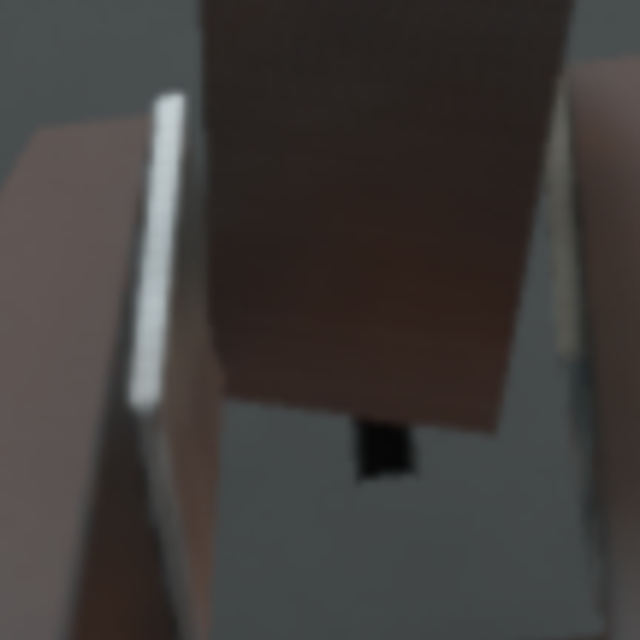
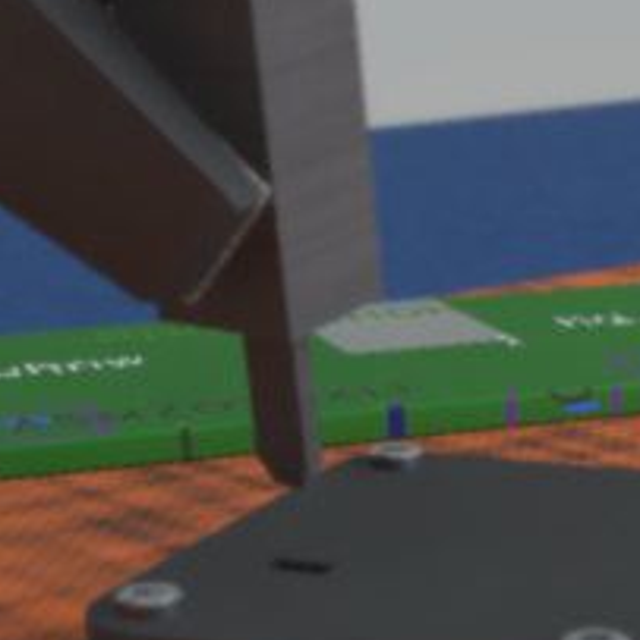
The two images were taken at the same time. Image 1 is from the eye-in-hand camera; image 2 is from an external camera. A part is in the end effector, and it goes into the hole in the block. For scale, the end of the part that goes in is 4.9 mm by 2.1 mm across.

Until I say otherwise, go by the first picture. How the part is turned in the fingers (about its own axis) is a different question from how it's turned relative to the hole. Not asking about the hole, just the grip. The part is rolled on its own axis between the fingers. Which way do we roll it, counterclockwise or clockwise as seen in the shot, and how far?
Counterclockwise, 13°

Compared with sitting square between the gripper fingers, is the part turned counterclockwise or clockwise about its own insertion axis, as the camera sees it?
Clockwise

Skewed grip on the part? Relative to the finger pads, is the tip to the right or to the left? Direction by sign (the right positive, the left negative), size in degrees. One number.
-8

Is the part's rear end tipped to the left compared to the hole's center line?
No

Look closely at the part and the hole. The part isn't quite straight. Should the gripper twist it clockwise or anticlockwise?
anticlockwise
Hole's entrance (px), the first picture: (382, 421)
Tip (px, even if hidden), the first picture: (365, 377)
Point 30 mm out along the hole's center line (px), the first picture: (301, 197)
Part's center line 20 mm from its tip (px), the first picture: (378, 221)
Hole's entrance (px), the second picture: (297, 565)
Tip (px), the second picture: (293, 484)
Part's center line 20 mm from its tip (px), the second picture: (263, 234)
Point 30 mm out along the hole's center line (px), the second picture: (276, 181)
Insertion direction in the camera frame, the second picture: [0.00, 0.91, 0.40]
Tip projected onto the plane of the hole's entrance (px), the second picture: (298, 565)
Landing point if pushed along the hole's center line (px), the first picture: (381, 421)
